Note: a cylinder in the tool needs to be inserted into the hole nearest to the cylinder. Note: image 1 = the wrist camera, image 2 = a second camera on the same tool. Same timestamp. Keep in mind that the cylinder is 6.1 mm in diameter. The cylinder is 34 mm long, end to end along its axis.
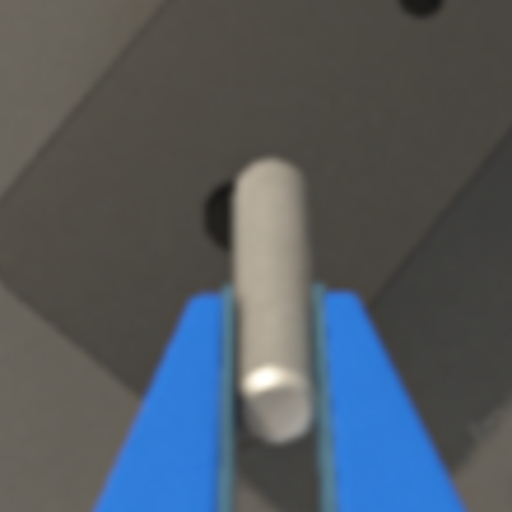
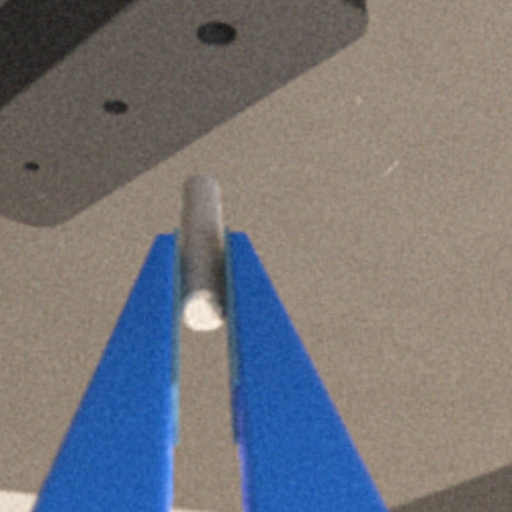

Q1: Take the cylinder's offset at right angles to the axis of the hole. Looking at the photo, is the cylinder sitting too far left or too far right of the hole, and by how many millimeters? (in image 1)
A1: Too far right, 2.6 mm
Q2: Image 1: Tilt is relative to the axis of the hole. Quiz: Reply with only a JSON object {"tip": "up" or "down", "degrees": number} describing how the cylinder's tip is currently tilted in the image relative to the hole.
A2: {"tip": "up", "degrees": 33}
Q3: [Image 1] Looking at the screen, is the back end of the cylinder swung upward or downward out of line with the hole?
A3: downward
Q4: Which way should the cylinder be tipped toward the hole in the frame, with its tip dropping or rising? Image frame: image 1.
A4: dropping
